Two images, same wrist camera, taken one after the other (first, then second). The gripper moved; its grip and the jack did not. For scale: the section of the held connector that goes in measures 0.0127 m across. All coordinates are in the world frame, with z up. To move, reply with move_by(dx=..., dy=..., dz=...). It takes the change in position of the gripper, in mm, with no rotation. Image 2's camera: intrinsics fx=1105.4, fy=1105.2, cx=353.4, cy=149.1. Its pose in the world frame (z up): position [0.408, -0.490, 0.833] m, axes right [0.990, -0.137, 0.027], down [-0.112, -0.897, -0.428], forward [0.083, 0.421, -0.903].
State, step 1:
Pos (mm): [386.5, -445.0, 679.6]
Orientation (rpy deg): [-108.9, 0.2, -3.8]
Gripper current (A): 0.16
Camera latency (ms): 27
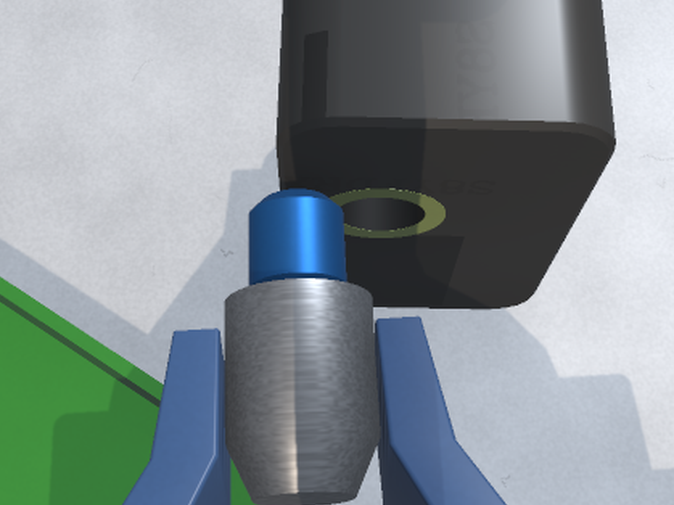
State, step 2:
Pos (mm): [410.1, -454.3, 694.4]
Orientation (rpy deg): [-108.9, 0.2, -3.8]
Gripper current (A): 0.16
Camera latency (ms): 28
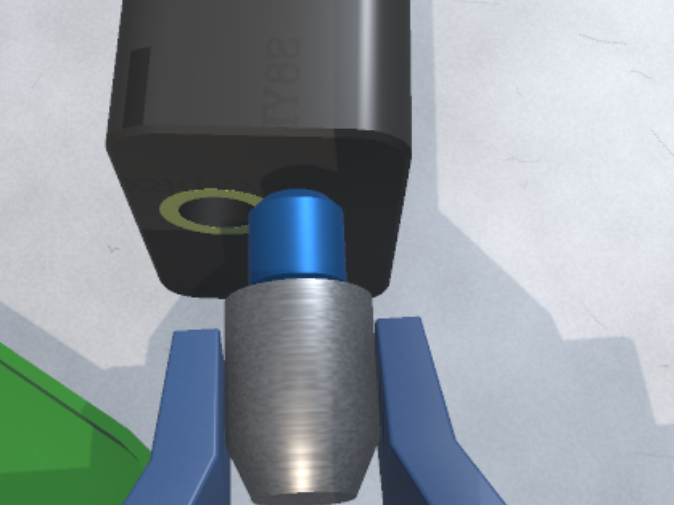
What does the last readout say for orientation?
[-108.9, 0.2, -3.8]

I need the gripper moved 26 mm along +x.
move_by(dx=26.0, dy=0.0, dz=0.0)
